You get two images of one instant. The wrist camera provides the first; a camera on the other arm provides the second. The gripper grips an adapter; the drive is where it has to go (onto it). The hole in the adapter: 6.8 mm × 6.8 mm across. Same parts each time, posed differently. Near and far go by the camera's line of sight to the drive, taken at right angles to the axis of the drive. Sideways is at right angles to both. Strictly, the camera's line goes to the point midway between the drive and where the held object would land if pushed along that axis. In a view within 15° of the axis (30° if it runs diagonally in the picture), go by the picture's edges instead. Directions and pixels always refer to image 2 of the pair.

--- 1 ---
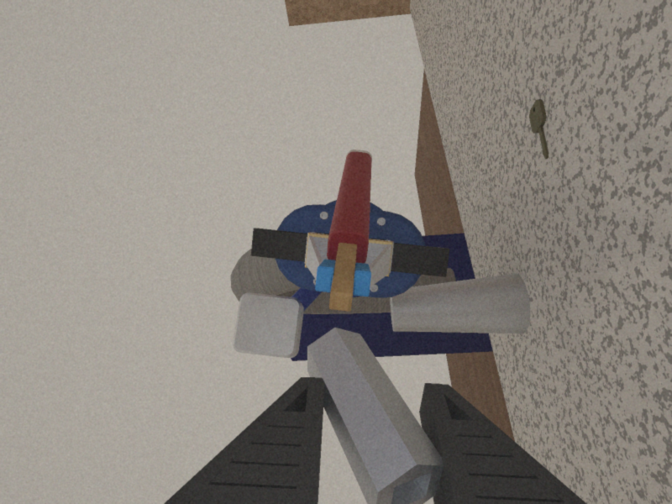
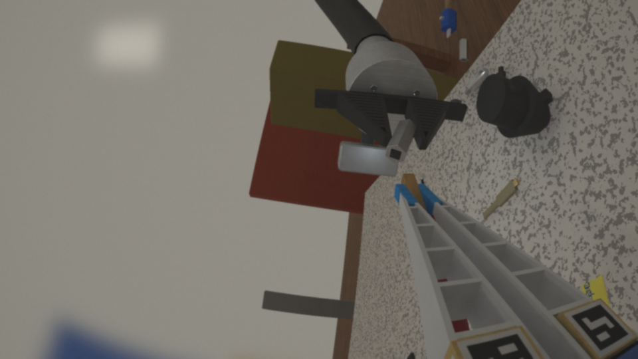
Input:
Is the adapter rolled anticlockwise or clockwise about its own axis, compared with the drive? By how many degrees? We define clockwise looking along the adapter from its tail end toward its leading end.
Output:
Anticlockwise, 2°
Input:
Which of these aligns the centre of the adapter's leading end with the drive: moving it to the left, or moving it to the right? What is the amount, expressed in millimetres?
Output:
Right, 2 mm
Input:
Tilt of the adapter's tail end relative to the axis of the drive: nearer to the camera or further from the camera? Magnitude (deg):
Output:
Further, 12°
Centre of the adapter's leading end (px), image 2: (395, 154)
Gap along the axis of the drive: 26 mm

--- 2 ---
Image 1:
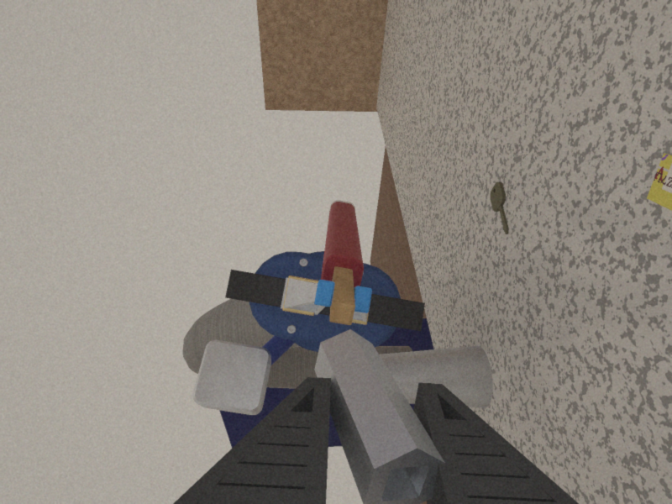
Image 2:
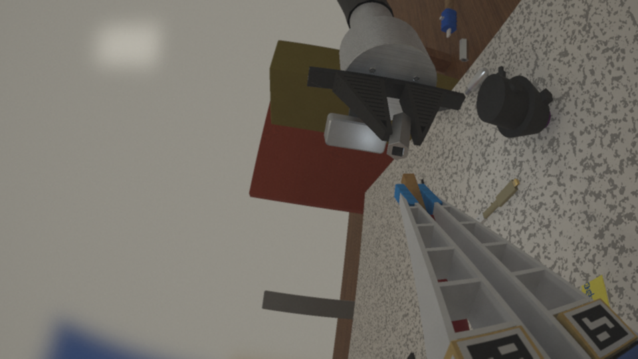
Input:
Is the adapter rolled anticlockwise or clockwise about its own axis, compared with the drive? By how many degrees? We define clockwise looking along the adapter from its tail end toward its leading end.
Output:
Clockwise, 1°
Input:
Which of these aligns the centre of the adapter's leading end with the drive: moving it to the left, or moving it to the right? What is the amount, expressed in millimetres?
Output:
Right, 1 mm
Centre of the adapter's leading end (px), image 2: (397, 151)
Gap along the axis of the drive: 23 mm

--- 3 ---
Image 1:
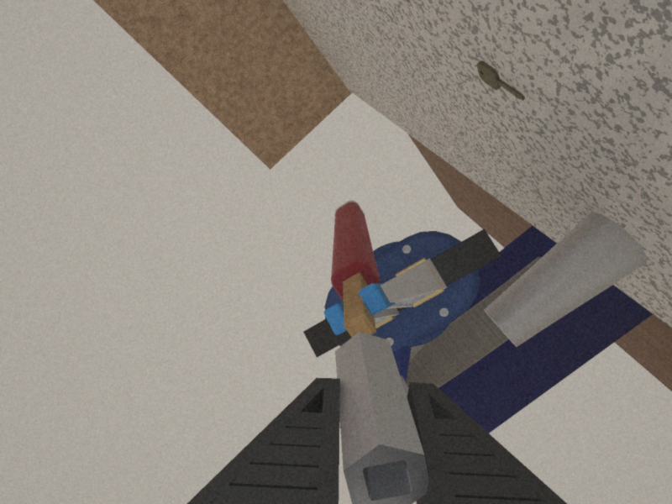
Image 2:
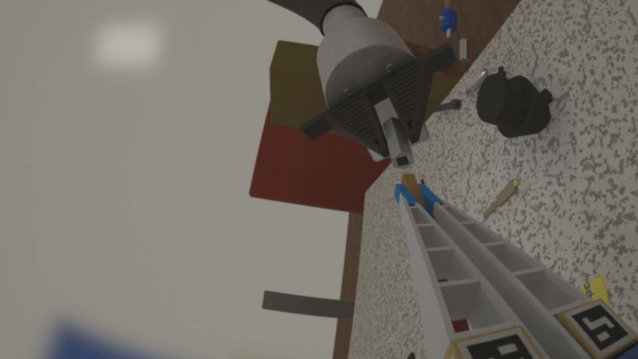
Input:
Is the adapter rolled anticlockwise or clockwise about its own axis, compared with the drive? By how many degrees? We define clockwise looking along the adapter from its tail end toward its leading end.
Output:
Clockwise, 20°
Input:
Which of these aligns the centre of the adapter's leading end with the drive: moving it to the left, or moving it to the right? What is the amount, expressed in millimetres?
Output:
0 mm
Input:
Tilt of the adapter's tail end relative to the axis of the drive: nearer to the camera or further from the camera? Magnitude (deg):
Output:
Nearer, 1°
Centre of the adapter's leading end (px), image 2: (402, 161)
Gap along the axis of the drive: 12 mm
